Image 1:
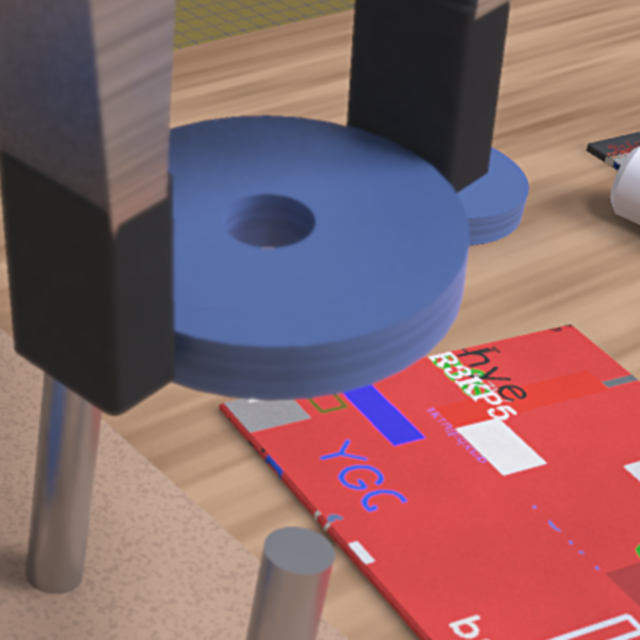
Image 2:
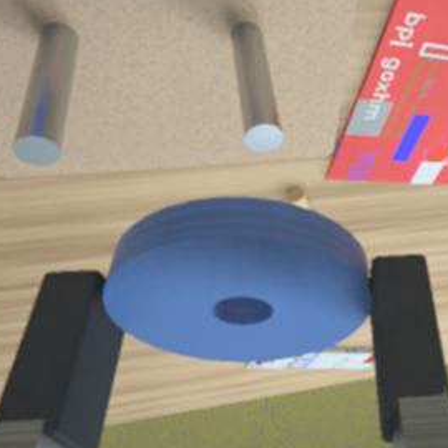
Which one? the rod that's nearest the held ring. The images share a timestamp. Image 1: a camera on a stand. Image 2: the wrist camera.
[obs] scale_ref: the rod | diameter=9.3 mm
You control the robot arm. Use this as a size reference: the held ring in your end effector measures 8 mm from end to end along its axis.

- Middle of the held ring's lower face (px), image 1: [267, 274]
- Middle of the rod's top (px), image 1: [299, 550]
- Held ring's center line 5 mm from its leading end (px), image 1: [268, 238]
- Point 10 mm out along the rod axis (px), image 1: [311, 489]
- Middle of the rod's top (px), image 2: [264, 138]
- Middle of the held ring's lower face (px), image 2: [245, 273]
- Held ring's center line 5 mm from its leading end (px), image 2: [243, 298]
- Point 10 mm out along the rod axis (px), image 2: [269, 169]
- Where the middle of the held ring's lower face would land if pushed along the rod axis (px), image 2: [228, 120]
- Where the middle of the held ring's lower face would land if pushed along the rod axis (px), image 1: [220, 543]
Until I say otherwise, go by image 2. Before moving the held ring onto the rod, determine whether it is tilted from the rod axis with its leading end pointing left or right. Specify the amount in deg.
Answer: Right, 9 deg
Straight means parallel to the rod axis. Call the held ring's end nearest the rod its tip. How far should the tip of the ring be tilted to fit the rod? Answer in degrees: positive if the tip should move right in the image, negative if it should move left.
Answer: -9°
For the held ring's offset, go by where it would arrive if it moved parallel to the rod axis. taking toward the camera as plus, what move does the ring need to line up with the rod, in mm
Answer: -7.0 mm
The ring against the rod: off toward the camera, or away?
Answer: toward the camera
